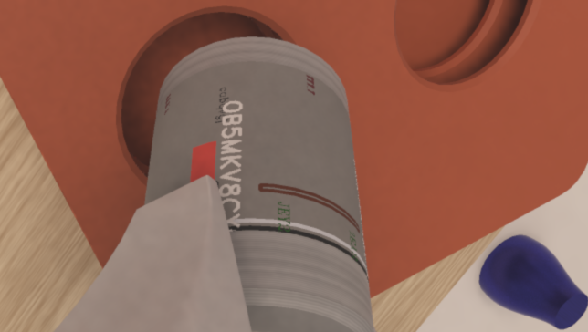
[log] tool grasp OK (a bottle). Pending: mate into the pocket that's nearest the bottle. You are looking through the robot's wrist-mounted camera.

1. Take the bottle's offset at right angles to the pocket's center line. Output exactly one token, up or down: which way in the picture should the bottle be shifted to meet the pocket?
down
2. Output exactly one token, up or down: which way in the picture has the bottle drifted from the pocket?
up
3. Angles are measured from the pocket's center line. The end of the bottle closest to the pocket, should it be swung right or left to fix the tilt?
It should be swung left.
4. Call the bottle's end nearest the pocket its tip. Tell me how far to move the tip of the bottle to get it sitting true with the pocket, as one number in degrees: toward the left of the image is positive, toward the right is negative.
22.0°
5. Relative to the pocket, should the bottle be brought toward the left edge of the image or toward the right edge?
It should be brought toward the left edge.
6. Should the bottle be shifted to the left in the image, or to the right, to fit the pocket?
It should be shifted to the left.
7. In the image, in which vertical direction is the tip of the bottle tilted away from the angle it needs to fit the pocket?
Up
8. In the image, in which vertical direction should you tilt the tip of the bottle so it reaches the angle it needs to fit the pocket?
Down
